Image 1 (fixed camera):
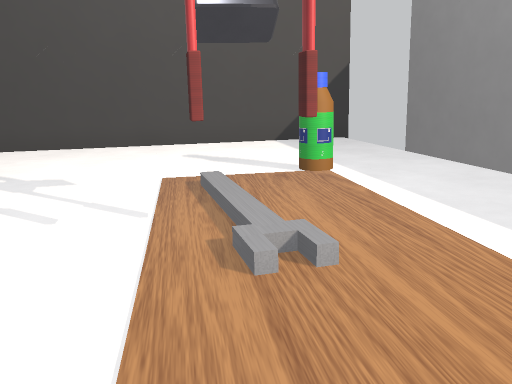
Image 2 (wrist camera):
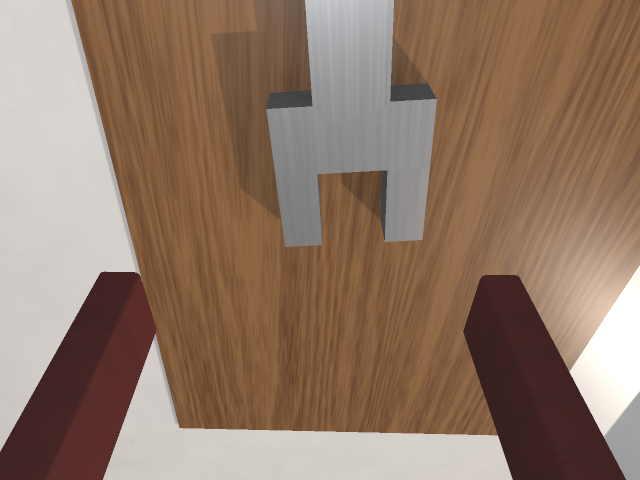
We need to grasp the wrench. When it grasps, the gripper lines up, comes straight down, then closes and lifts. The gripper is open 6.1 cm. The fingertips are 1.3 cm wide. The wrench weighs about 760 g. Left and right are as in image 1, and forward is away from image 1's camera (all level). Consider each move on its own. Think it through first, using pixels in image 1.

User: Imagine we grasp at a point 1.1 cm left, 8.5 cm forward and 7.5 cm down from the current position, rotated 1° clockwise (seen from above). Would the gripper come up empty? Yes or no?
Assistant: Open fingertips: [205, 208] and [279, 203]
Their height above the table: 0.8 cm
Way in: clear.
The fingers overlap it by 0.6 cm from their tips.
Width at the pads: 2.3 cm
Once gripped, the pads press on it about 5° from head-on.
Weight: about 760 g
Center of mass: [242, 207], 0.2 cm horizontally from the middle of where it's gripped
The pads can hold that.
Answer: No

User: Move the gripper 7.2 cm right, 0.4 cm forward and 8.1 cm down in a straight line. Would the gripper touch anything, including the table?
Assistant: Path of the gripper's tip: [253, 118] to [367, 242]
Height above the table: 8.3 cm to 0.2 cm
After 9.3 cm, a finger hits the wrench at [301, 234].
Answer: Yes

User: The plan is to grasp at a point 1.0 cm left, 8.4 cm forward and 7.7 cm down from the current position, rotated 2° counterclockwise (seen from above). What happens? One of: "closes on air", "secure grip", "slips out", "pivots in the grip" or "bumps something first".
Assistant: Open fingertips: [206, 211] and [279, 205]
Their height above the table: 0.6 cm
Way in: clear.
The fingers overlap it by 0.8 cm from their tips.
Width at the pads: 2.3 cm
Once gripped, the pads press on it head-on.
Weight: about 760 g
Center of mass: [242, 207], 0.1 cm horizontally from the middle of where it's gripped
The pads can hold that.
Answer: secure grip

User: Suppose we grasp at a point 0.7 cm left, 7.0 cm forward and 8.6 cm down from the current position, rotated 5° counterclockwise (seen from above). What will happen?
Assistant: Open fingertips: [209, 228] and [283, 220]
Their height above the table: -0.4 cm
Way in: a finger hits the table at [281, 214].
Answer: A finger hits the table on the way in.

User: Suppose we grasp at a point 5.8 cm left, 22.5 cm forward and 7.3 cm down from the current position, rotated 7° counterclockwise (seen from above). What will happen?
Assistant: Open fingertips: [177, 177] and [230, 173]
Their height above the table: 1.0 cm
Way in: clear.
The fingers overlap it by 0.4 cm from their tips.
Width at the pads: 2.3 cm
Once gripped, the pads press on it head-on.
Weight: about 760 g
Center of mass: [242, 207], 14.7 cm horizontally from the middle of where it's gripped
That's more twist than the pads can resist.
Answer: It swings in the fingers, since they grip too far from its center of mass.

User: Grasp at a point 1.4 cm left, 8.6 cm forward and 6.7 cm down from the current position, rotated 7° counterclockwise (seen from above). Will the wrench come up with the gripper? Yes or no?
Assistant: Open fingertips: [202, 199] and [273, 192]
Their height above the table: 1.6 cm
Way in: clear.
Between the pads: nothing. They close 0.2 cm short of it.
Answer: No
